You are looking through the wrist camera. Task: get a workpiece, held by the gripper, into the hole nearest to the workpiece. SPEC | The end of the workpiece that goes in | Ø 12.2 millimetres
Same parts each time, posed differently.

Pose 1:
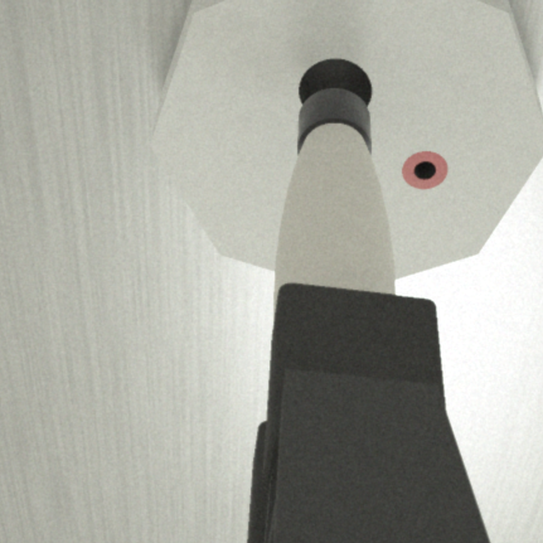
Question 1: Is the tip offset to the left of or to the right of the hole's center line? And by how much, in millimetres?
0.2 mm left
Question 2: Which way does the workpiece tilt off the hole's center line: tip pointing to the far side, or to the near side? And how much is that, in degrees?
0°
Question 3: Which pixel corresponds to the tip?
(334, 118)
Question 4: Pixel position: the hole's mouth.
(335, 91)

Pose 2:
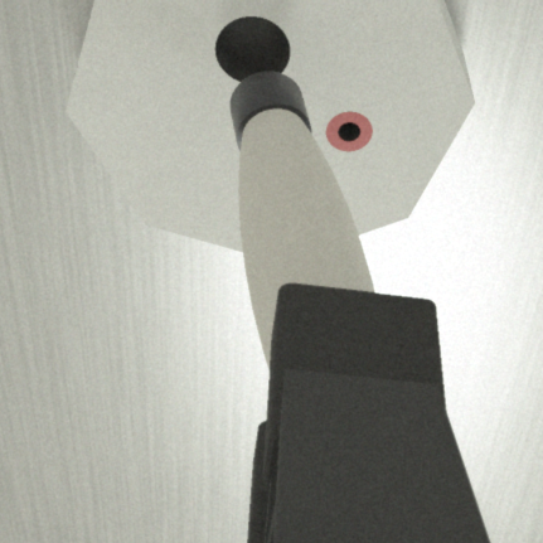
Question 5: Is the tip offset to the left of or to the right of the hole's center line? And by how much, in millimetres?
2.4 mm right
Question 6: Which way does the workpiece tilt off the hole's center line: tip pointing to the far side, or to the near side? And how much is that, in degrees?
3° to the near side
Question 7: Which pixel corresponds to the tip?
(265, 101)
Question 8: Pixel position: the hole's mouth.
(252, 51)

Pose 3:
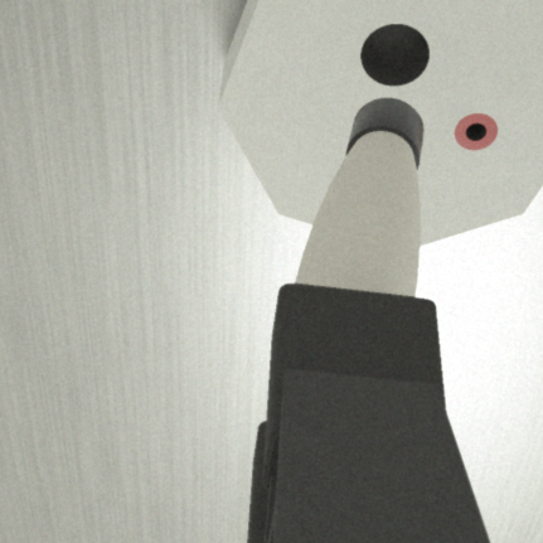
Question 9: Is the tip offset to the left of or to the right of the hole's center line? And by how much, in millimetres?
2.0 mm left
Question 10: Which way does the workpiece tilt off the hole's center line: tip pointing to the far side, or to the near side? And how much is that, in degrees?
2° to the far side
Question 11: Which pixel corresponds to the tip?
(388, 127)
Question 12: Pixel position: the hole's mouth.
(395, 55)

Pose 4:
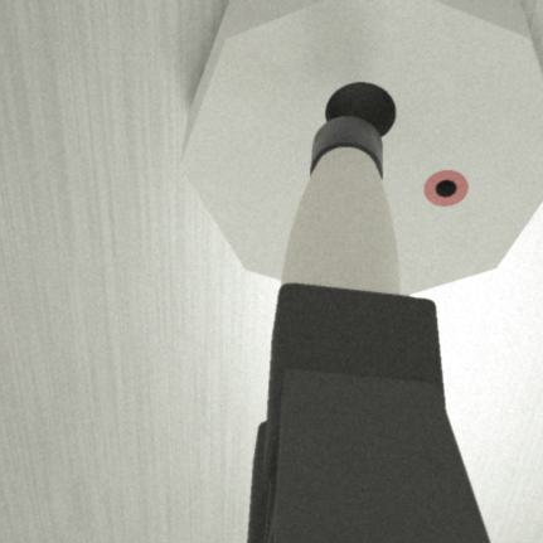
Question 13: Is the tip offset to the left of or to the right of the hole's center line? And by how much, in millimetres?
2.4 mm left
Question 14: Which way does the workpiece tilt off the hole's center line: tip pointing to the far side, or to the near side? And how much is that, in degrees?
5° to the far side
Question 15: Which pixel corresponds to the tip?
(347, 146)
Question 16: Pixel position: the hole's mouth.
(360, 113)

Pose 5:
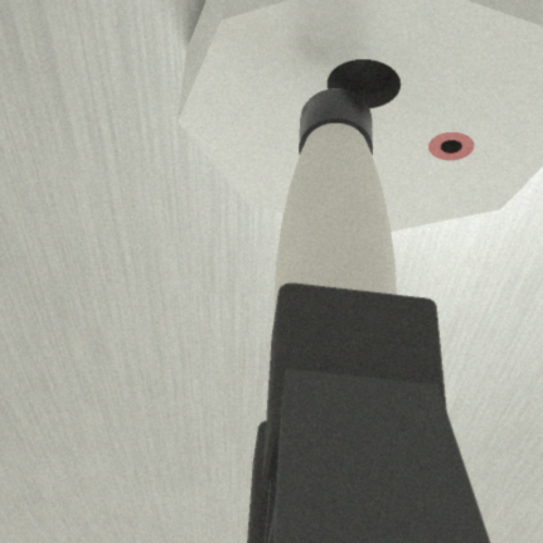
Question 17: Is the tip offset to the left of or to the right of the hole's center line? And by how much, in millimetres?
4.6 mm left
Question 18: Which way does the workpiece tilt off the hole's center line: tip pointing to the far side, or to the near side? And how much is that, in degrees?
18° to the far side
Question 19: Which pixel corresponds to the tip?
(336, 118)
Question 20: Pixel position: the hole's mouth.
(363, 84)

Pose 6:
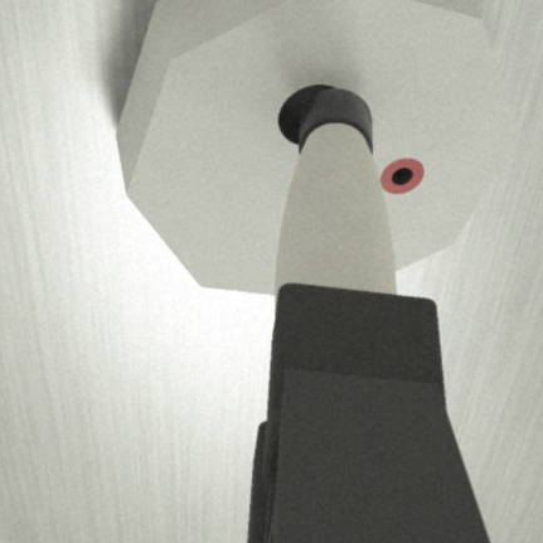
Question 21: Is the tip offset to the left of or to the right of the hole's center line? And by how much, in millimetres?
3.3 mm right
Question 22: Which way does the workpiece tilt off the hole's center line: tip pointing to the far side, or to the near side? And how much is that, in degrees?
9° to the far side
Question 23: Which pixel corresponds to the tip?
(336, 118)
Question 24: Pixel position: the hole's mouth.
(314, 116)

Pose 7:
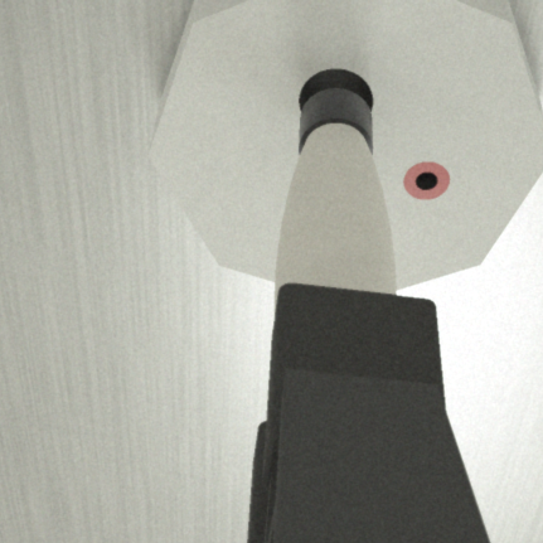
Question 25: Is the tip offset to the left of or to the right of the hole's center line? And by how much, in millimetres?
0.0 mm
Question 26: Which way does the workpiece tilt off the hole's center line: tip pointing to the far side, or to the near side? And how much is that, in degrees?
0°
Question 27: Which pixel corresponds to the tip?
(336, 118)
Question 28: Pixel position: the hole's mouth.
(336, 101)
